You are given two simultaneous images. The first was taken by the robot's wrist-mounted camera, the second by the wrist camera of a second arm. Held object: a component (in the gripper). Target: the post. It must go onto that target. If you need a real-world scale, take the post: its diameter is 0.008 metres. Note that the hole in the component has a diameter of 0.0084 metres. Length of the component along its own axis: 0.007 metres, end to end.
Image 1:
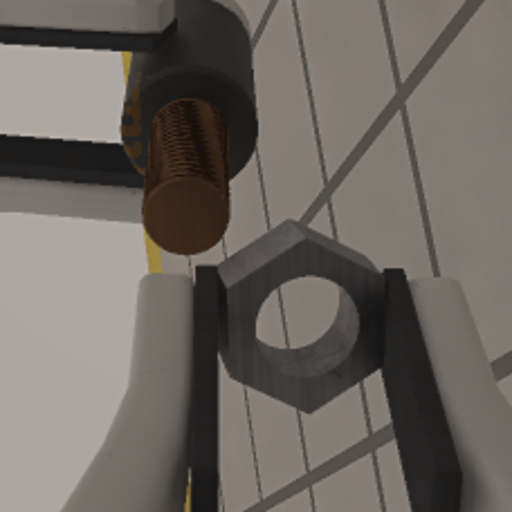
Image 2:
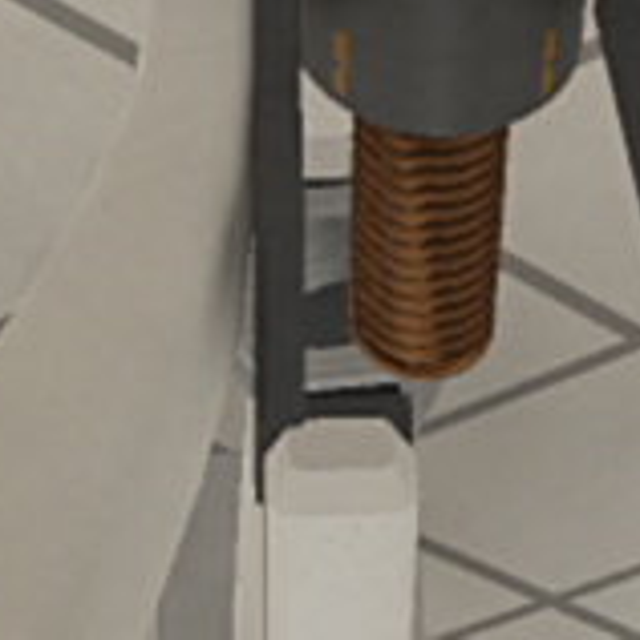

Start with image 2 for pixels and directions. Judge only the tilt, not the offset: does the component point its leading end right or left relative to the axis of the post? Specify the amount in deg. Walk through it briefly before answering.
Leading end at (328,281)
10 mm back along its center line: (355,371)
If it were straight, that would be at (325,394)
The difference has a component of 28.2 px right
At about 16.78 px/mm, that's 28.2 / 16.78 = 1.7 mm
Its back end leans asin(1.7 / 10) = 10° that way, so its leading end points left
Final answer: left, 10°

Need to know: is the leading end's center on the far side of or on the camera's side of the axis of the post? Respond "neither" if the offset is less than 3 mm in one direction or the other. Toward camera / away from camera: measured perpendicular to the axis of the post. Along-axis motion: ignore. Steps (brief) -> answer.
Image 2: leading end at (328,281), post at (421,322)
Image 1: leading end at (290,301), post at (185,217)
Let g be the gap along the axis, d the offset away from image 2's camera, and s the offset to the right in image 2
s ≈ -5.2 mm
In image 2 it looks -1.9 mm out along the axis: 0.63 g - 0.78 d - 0.02 s = -1.9
In image 1 it looks 9.1 mm across the axis (right is positive): 0.99 d - 0.13 s = 9.1
Solving: g = 7.4 mm, d = 8.5 mm
Final answer: far side

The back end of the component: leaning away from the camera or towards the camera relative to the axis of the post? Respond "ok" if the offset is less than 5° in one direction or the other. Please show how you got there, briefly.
Leading end at (328,281)
10 mm back along its center line: (355,371)
If it were straight, that would be at (325,394)
The difference has a component of 22.0 px away from the camera
At about 14.06 px/mm, that's 22.0 / 14.06 = 1.6 mm
Its back end leans asin(1.6 / 10) = 9° that way, so its leading end points towards the camera
Final answer: away

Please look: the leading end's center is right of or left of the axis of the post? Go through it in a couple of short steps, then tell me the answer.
Leading end at (328,281), post at (421,322)
Gap along the axis ≈ 7.5 mm
Pushed straight on, it lands at (330,192)
Its miss has a component of 95.4 px left
Scale that way ≈ 18.42 px/mm
Offset = 95.4 / 18.42 = 5.2 mm
Final answer: left

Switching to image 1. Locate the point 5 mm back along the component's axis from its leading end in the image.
(302,320)

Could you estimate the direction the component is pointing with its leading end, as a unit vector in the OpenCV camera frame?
[-0.15, -0.15, 0.98]

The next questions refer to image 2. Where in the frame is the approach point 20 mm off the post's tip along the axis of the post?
(409,554)

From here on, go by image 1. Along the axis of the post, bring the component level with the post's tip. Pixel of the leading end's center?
(286,262)

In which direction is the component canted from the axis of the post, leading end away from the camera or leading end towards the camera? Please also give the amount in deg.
away, 10°

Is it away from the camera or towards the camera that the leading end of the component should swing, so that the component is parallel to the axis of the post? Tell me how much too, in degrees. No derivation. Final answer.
towards, 10°
